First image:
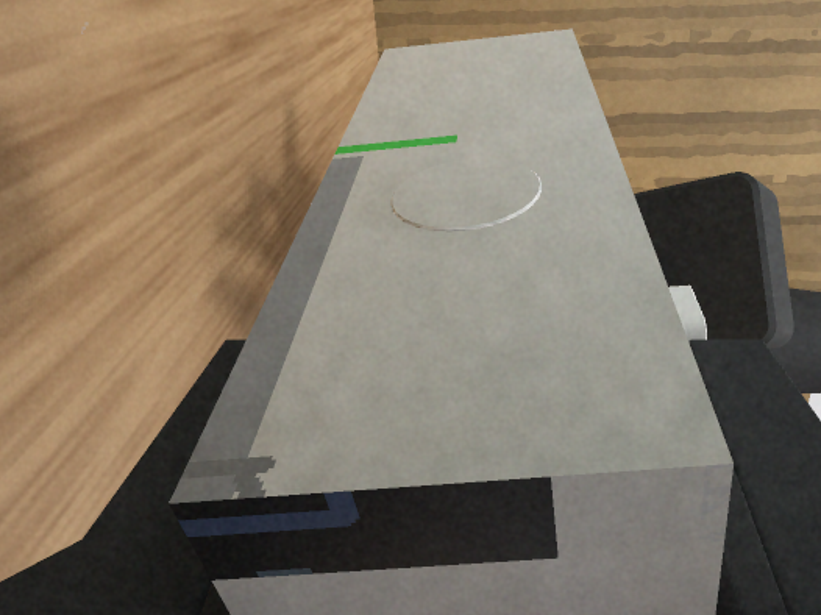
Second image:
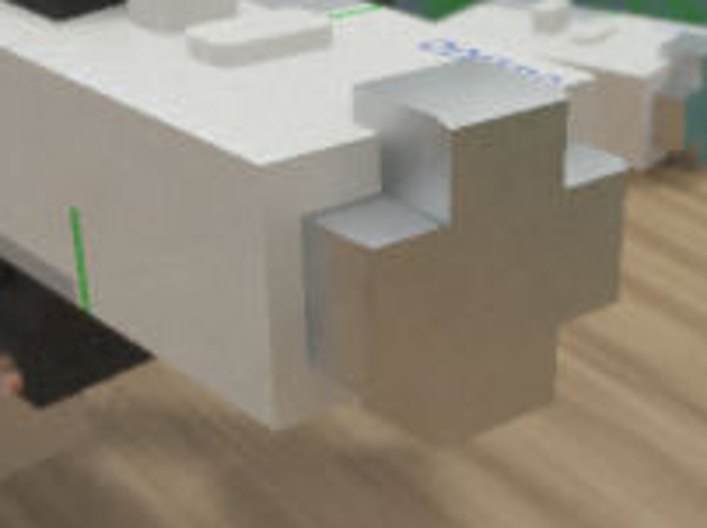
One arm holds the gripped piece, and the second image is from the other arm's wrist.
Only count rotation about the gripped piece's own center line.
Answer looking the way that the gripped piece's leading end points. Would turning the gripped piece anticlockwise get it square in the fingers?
no
